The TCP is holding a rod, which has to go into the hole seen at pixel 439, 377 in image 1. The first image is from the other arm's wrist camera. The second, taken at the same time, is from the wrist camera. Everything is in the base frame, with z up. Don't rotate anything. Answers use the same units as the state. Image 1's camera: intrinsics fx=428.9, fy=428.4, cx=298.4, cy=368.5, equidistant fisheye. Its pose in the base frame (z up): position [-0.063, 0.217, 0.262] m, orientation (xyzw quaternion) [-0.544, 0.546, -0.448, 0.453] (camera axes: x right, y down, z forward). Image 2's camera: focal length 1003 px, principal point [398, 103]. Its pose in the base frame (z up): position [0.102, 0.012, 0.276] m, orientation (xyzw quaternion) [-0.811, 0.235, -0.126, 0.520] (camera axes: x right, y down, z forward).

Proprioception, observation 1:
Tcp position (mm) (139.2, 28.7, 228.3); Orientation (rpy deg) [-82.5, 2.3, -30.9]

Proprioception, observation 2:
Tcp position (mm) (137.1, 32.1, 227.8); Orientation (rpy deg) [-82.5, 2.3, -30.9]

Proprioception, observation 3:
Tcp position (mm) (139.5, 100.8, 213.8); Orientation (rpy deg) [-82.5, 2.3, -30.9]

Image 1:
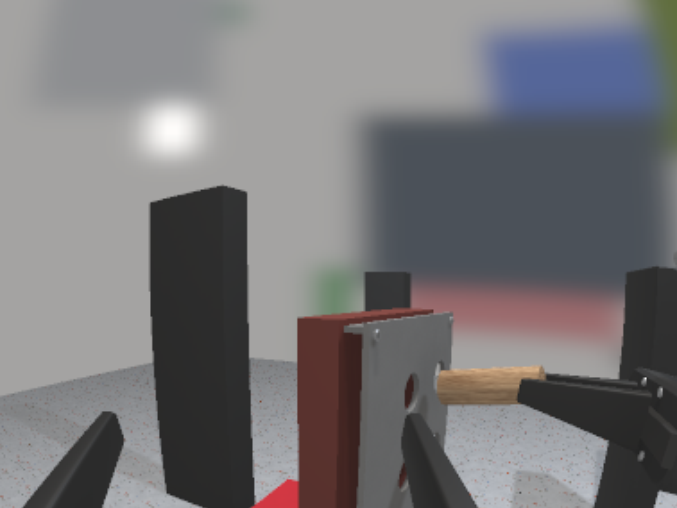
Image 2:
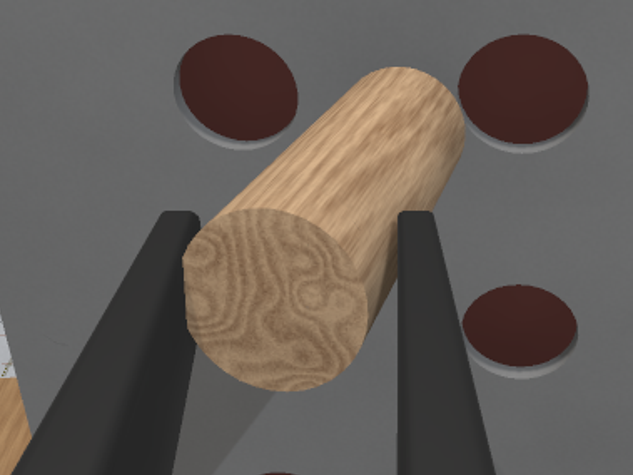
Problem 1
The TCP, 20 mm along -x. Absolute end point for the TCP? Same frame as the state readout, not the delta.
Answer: (119.5, 100.8, 213.8)
